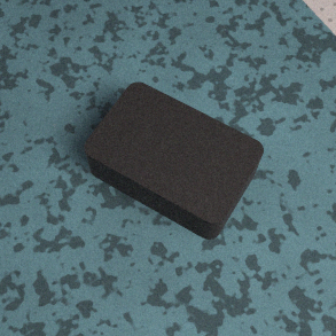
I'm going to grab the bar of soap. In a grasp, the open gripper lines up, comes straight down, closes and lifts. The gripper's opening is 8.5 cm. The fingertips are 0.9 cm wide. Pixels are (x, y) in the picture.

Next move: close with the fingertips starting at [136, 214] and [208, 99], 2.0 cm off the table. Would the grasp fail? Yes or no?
No
